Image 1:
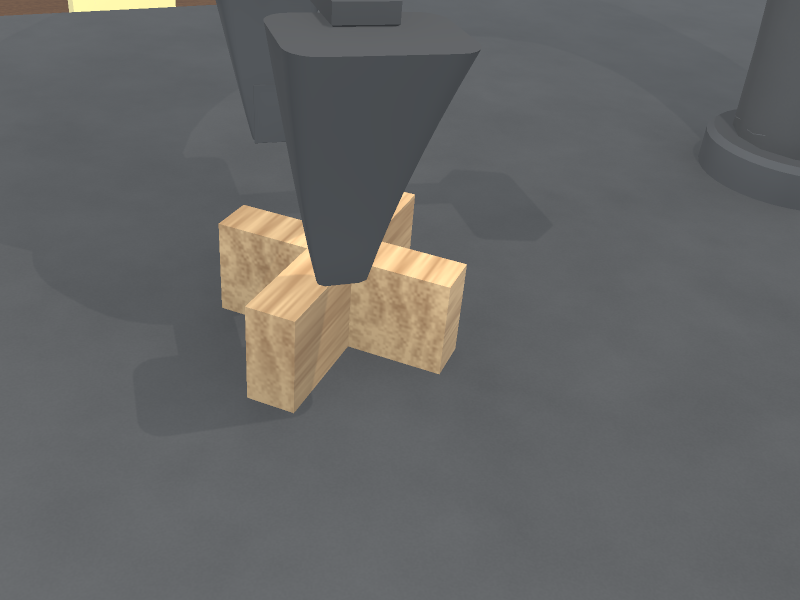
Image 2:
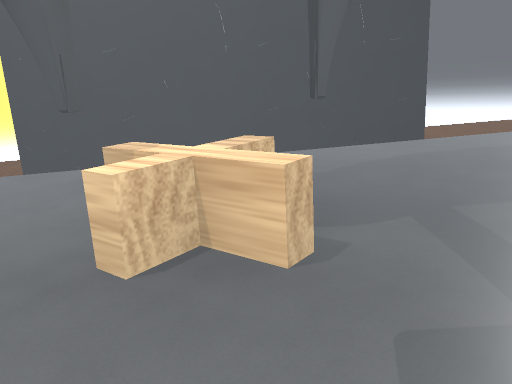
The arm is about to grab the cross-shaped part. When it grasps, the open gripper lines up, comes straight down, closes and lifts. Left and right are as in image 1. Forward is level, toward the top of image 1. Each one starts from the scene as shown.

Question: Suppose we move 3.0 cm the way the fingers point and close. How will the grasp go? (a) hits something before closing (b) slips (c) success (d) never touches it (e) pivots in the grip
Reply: c

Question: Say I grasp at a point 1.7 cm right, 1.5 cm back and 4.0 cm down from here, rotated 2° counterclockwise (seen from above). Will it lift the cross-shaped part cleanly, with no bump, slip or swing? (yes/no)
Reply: yes

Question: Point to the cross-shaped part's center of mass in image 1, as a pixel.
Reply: [338, 287]

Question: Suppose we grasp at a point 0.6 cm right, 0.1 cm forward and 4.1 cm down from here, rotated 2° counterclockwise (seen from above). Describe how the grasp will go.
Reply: It's held firmly, and lifts cleanly.

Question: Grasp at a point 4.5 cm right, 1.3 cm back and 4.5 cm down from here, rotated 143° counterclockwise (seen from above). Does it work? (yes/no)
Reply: yes

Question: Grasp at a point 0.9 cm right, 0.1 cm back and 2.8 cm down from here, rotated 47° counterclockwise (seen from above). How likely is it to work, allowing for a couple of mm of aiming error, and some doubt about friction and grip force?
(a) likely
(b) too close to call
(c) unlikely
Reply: a

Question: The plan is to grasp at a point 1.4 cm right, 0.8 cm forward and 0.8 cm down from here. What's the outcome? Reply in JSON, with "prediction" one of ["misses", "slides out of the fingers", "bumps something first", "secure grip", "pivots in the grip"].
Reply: {"prediction": "misses"}

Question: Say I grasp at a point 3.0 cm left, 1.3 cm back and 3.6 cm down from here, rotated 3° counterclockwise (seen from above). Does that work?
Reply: No.

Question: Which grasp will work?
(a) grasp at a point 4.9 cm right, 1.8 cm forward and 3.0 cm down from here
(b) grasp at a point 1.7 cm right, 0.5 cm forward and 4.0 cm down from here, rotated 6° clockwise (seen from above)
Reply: (b)
